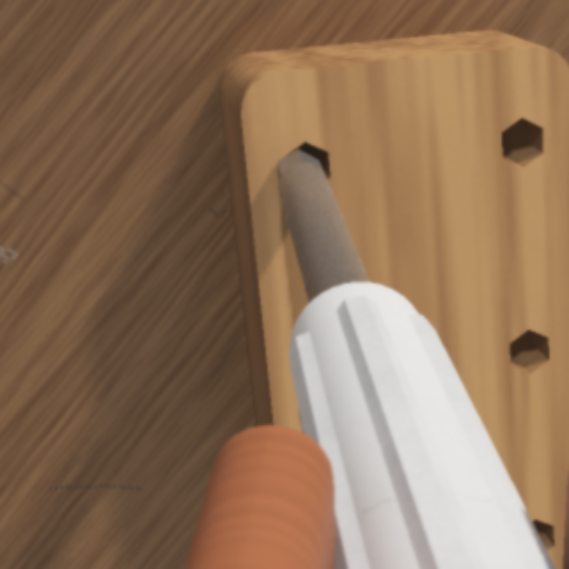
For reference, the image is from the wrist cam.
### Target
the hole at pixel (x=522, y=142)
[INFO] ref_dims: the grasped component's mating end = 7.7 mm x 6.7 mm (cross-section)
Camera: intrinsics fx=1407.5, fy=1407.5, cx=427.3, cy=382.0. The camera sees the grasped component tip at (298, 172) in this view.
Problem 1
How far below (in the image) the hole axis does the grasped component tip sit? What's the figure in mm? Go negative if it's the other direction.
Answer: 2.7
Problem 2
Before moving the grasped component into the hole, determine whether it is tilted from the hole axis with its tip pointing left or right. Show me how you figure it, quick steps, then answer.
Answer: Tip at (298, 172)
50 mm back along its center line: (328, 259)
If it were straight, that would be at (370, 248)
The difference has a component of 41.8 px left
At about 7.56 px/mm, that's 41.8 / 7.56 = 5.5 mm
Its tail end leans asin(5.5 / 50) = 6° that way, so its tip points right
=> Right
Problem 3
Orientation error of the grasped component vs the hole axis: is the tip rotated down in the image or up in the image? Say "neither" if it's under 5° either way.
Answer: neither
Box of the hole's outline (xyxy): [501, 118, 543, 166]
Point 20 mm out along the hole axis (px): (565, 165)
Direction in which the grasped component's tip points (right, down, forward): [-0.16, -0.36, 0.92]
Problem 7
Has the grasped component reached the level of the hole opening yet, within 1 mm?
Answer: Yes
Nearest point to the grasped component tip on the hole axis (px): (523, 143)
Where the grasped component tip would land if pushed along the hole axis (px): (297, 171)
